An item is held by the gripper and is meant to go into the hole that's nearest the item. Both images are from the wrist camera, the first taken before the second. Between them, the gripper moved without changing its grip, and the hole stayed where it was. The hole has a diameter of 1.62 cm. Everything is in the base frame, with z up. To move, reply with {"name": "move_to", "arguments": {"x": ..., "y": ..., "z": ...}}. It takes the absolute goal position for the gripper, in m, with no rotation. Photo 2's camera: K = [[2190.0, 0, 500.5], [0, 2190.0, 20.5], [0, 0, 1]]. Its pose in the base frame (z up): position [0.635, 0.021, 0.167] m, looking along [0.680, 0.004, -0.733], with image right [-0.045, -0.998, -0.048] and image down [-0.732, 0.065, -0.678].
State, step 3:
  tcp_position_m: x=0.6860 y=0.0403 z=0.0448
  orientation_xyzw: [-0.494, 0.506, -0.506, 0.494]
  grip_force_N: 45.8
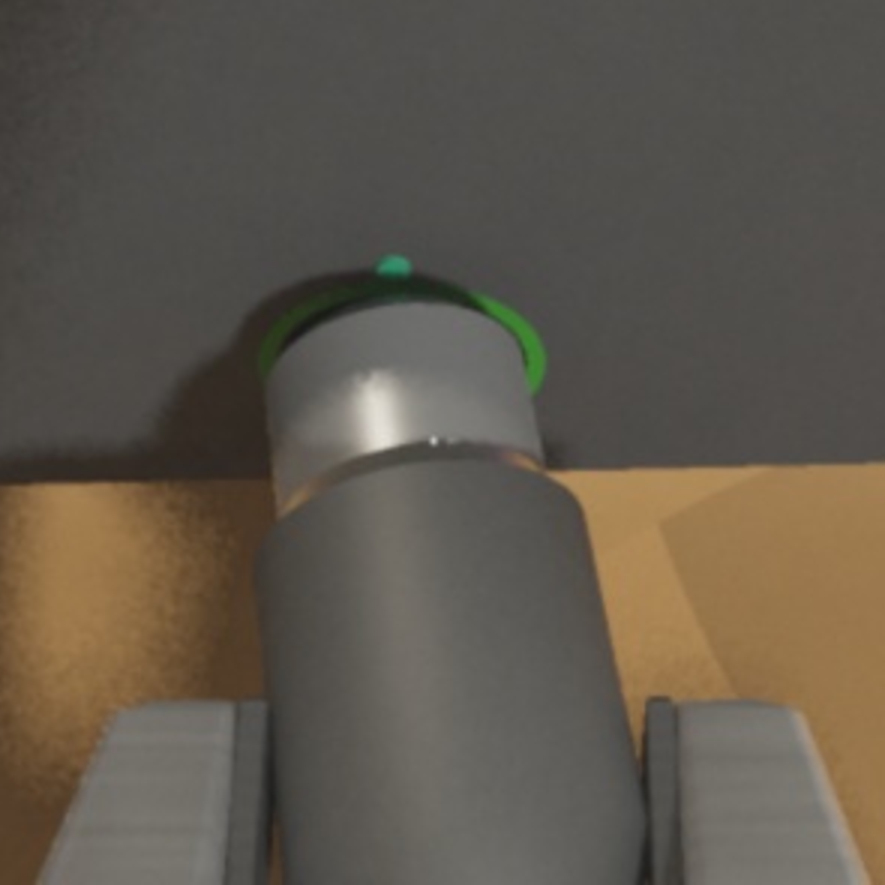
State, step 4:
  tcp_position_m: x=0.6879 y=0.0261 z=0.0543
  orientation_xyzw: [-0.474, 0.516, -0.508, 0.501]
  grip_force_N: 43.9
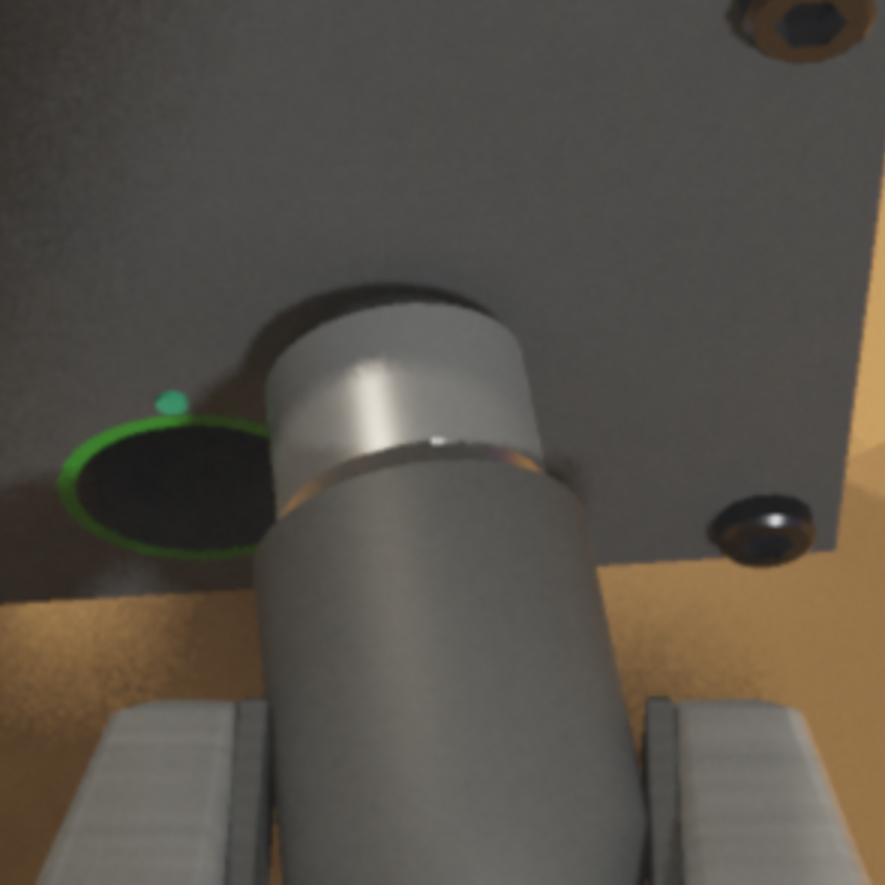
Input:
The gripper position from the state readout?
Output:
x=0.6879 y=0.0261 z=0.0543
